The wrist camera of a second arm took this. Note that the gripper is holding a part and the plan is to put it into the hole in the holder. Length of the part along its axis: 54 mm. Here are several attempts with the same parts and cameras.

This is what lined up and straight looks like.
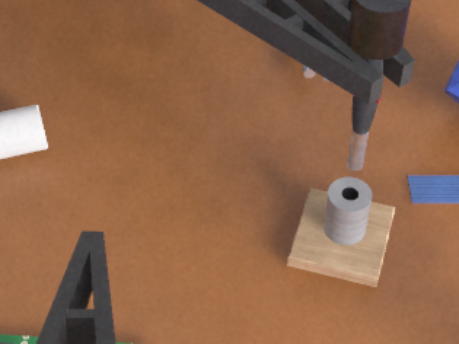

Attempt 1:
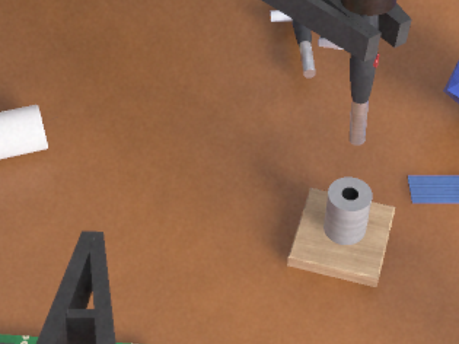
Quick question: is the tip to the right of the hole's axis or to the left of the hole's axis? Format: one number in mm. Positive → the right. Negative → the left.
-0.5
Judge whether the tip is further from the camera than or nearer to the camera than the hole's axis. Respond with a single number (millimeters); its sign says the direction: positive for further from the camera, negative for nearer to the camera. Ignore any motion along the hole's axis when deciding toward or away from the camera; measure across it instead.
1.2
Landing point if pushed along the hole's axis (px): (348, 190)

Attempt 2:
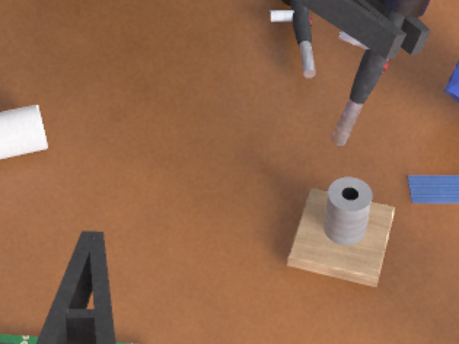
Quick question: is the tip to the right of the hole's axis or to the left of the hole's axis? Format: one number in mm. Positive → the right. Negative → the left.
-5.2
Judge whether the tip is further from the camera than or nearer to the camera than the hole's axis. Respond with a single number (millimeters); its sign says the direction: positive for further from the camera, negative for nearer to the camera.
7.7
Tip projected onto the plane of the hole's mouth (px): (334, 169)

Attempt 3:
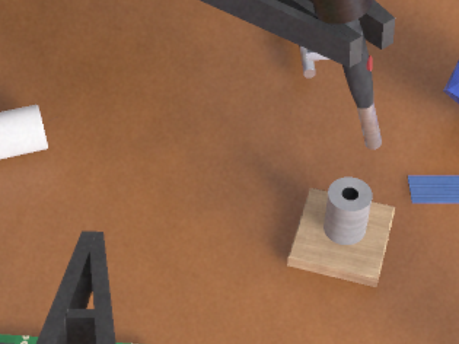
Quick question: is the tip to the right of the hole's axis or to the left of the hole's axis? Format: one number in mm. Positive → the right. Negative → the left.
3.7
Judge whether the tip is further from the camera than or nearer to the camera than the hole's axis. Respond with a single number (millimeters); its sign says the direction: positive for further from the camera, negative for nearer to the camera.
-3.5
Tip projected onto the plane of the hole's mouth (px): (362, 206)

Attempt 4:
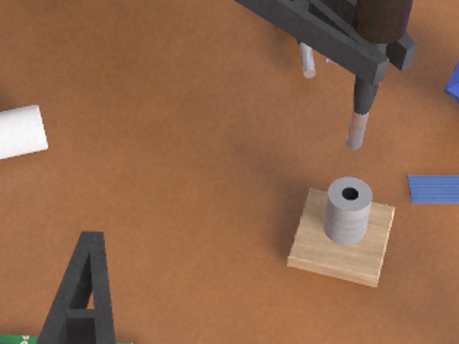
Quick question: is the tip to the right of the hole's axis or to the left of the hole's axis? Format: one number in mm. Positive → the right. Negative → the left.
-1.1
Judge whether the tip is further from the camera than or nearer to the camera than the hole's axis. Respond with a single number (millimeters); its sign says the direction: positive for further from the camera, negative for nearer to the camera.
9.1
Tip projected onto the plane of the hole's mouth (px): (350, 167)

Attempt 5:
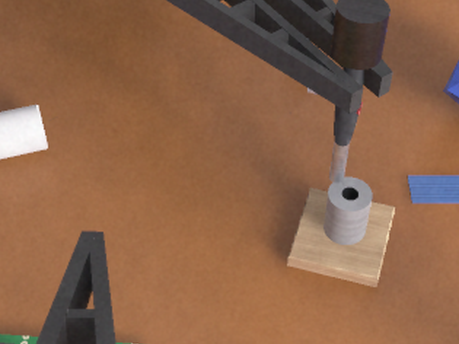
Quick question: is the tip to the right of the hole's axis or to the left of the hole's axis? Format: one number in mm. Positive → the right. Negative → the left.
-4.3
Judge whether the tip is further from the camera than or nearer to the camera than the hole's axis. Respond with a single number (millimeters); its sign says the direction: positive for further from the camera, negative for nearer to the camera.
4.2
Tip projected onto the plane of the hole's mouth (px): (336, 179)
